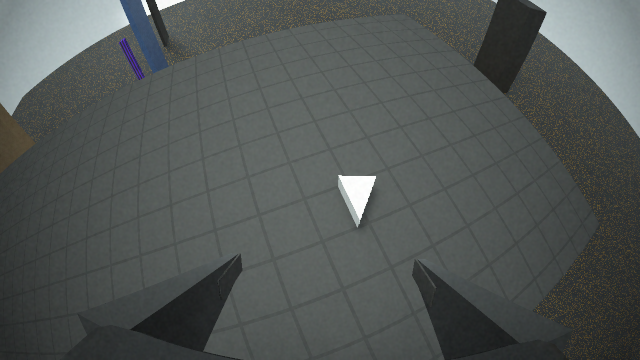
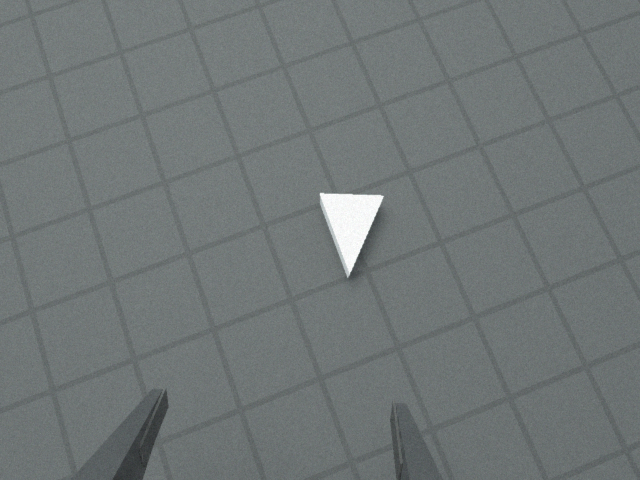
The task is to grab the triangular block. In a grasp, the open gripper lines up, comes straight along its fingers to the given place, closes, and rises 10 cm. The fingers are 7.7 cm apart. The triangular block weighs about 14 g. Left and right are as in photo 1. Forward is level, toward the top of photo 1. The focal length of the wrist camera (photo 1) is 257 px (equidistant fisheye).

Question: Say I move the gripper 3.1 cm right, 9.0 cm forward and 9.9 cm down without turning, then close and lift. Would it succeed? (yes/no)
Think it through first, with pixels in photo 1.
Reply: Open fingertips: (317, 192) and (398, 194)
Their height above the table: 1.2 cm
Way in: clear.
The fingers overlap it by 1.3 cm from their tips.
Width at the pads: 2.5 cm
Once gripped, the pads press on it about 20° from head-on.
Weight: about 14 g
Center of mass: (357, 194)
The pads can hold that.
Answer: yes
